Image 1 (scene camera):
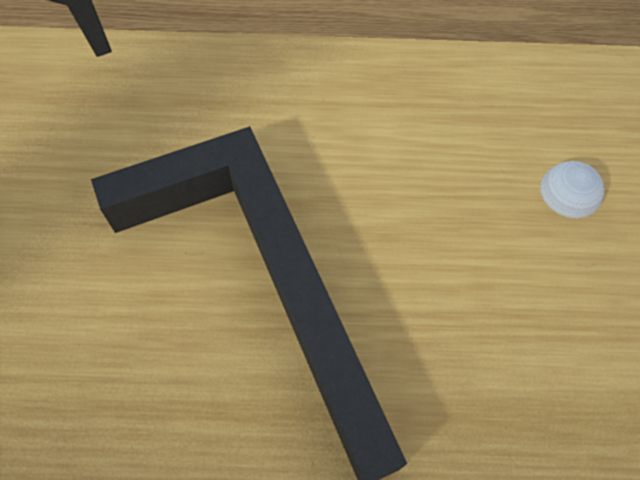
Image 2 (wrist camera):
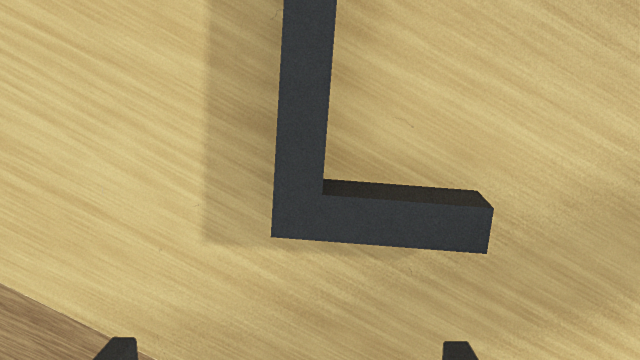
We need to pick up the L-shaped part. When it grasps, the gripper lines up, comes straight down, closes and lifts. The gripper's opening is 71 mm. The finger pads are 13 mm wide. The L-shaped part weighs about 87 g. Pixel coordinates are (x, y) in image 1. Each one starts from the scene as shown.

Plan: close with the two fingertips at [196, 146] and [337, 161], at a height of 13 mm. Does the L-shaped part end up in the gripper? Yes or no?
No

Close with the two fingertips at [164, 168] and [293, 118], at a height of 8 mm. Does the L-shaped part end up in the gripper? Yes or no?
No

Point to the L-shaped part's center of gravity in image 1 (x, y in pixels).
[262, 261]

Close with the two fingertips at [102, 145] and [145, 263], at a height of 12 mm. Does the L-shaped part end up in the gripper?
Yes.

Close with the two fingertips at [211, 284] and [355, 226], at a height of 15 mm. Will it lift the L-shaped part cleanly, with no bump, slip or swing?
Yes

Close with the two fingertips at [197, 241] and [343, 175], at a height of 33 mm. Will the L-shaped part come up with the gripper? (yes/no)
no

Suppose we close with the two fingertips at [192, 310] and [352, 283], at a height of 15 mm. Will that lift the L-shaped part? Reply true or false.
true

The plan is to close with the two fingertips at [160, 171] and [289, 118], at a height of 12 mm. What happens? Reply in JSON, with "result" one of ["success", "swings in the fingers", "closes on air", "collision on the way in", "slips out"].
{"result": "collision on the way in"}
